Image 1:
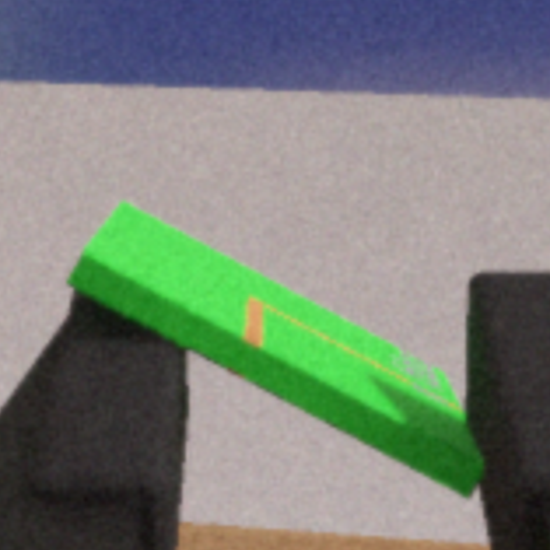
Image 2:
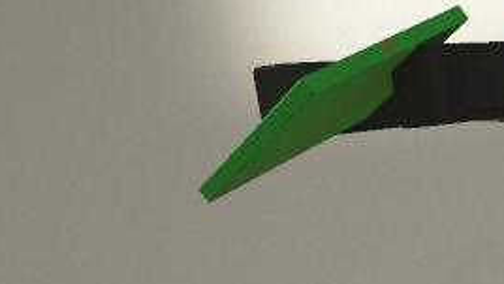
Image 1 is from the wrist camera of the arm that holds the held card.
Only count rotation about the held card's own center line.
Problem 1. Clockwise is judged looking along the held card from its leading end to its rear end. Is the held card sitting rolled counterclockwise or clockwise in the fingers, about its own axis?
counterclockwise
